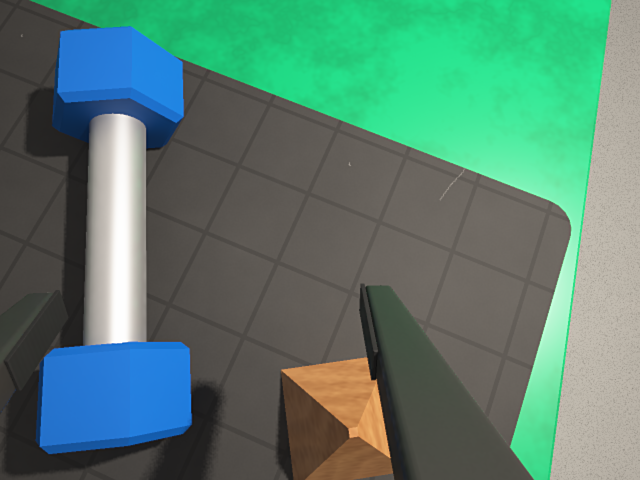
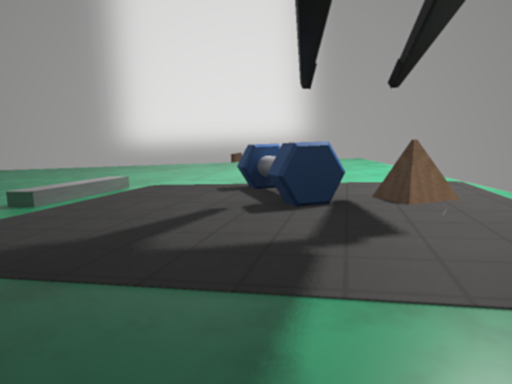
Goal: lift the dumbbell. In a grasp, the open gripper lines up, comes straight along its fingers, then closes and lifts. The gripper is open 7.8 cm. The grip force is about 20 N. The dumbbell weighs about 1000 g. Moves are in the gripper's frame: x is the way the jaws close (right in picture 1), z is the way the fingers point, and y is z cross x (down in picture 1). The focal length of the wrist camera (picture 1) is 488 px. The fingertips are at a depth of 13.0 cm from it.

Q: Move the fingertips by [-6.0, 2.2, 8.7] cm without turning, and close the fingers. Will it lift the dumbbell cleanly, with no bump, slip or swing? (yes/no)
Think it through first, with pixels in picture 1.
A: Open fingertips: [22, 226] and [202, 222]
Their height above the table: 2.4 cm
Way in: clear.
The fingers overlap it by 2.3 cm from their tips.
Width at the pads: 2.4 cm
Once gripped, the pads press on it about 5° from head-on.
Weight: about 1000 g
Center of mass: [116, 230]
The pads can hold that.
Answer: yes
